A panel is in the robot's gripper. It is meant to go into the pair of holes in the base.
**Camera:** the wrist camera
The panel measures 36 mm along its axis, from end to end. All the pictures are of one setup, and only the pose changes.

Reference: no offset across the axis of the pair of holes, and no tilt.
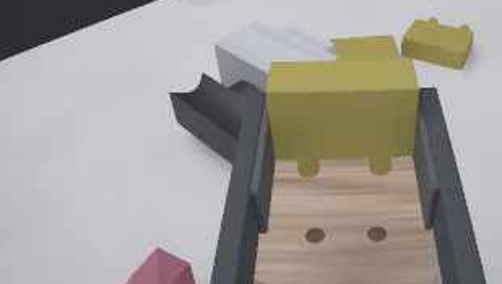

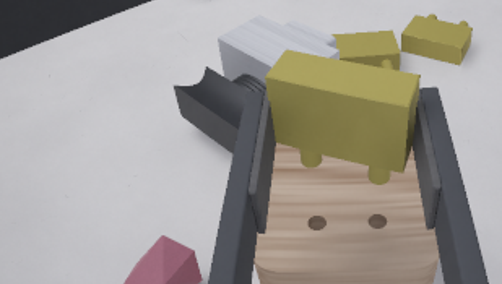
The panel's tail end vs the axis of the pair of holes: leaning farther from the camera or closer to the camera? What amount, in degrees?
1.3 deg closer
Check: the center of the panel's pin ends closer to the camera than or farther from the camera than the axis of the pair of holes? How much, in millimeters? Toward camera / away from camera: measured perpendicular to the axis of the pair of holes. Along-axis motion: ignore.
5 mm closer
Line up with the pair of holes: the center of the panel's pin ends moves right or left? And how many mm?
0 mm

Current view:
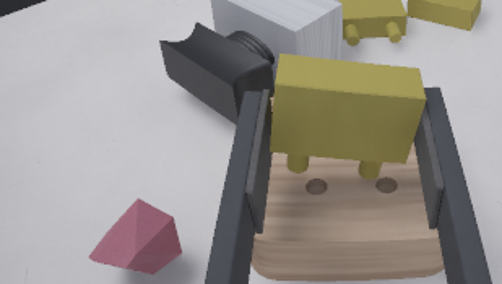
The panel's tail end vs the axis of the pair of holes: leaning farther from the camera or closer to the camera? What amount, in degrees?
0.5 deg closer
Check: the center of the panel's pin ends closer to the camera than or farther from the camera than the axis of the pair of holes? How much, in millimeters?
1 mm farther
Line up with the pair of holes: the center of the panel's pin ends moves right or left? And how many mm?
6 mm right

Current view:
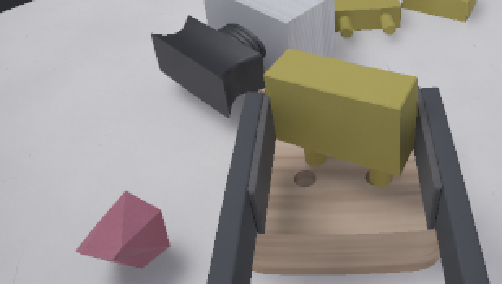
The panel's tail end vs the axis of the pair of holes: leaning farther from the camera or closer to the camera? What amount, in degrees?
0.7 deg closer
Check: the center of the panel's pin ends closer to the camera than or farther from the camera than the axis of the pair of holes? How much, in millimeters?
1 mm farther
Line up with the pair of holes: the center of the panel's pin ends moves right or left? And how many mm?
2 mm left

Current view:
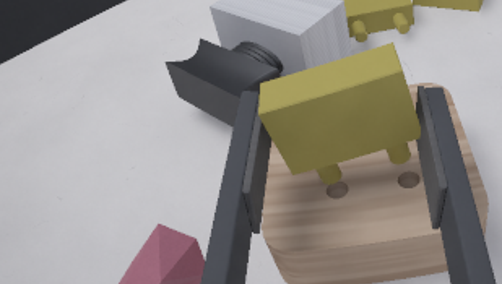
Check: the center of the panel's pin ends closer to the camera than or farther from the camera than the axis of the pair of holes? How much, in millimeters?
4 mm farther
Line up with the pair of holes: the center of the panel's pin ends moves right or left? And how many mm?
1 mm right

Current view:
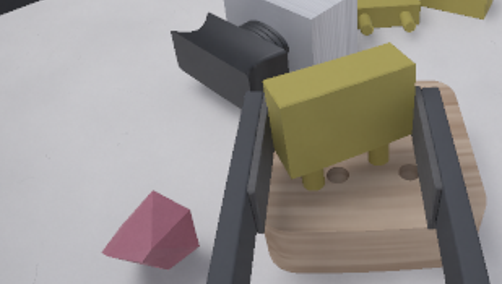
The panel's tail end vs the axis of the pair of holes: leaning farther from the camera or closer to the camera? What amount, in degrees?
2.8 deg farther
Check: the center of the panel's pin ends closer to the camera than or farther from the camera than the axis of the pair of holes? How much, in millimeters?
0 mm
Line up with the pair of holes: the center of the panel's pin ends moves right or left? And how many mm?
8 mm right

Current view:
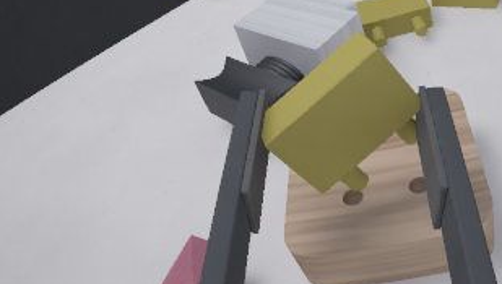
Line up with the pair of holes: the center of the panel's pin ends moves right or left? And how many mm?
3 mm left

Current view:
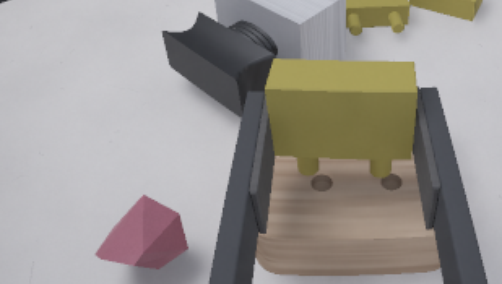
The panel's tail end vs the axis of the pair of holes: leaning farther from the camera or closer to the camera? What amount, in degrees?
2.6 deg farther
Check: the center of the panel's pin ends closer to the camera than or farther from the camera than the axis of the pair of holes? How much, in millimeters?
0 mm
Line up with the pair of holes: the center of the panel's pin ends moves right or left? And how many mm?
4 mm right
